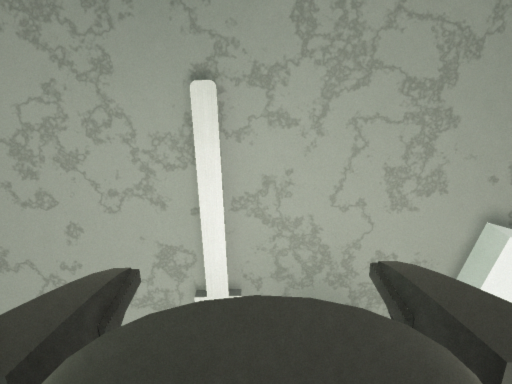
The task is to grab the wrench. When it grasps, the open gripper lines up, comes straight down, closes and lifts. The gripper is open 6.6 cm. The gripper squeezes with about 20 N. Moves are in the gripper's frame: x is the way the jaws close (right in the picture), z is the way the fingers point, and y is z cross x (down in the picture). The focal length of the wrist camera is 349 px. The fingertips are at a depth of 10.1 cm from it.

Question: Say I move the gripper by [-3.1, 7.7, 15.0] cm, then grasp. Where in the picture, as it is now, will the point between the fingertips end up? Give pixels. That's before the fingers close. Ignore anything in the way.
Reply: [213, 254]

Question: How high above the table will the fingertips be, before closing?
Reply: 0.5 cm

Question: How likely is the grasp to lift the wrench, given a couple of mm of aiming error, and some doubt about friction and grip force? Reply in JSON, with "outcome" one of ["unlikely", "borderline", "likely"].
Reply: {"outcome": "likely"}
